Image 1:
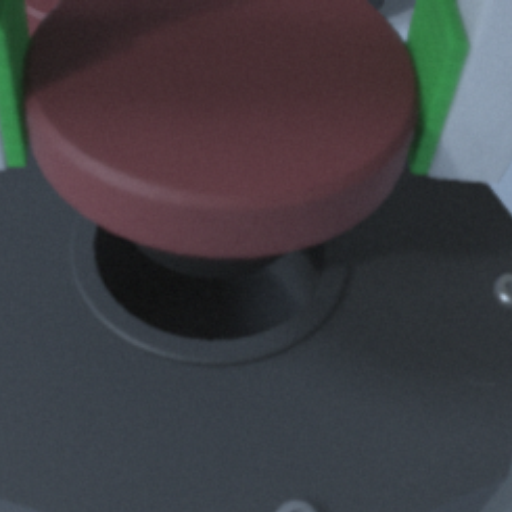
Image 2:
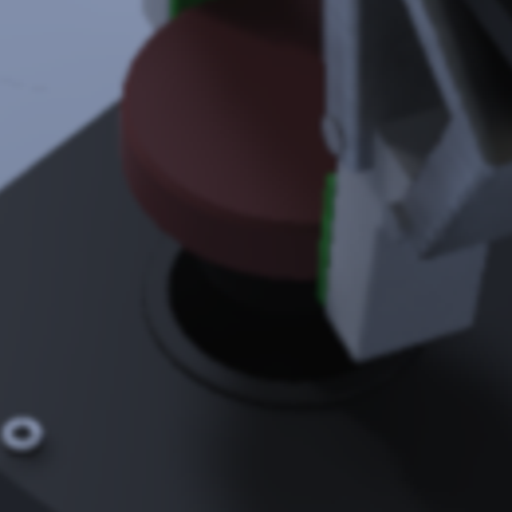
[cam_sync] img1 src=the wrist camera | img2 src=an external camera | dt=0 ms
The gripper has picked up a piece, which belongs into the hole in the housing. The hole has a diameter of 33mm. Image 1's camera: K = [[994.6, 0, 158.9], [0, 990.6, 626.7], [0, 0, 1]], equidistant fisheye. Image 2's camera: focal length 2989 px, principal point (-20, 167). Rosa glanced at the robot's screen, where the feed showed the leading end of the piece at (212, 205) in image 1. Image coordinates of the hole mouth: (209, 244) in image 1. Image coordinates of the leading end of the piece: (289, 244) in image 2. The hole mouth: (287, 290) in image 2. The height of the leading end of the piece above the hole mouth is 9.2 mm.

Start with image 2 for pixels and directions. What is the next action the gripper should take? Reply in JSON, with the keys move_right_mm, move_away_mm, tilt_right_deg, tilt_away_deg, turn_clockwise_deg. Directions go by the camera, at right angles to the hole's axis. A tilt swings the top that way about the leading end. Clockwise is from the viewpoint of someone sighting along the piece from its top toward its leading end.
{"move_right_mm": 0.2, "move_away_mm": 0.1, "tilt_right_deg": 0, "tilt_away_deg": 0, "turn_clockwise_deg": 0}
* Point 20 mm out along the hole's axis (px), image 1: (216, 150)
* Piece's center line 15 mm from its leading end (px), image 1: (218, 129)
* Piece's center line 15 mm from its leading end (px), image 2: (294, 166)
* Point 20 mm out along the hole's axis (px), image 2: (294, 188)
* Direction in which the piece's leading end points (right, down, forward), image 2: [0.03, 0.70, 0.71]
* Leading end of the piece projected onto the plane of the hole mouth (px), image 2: (286, 291)
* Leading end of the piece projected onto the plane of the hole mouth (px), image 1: (209, 246)
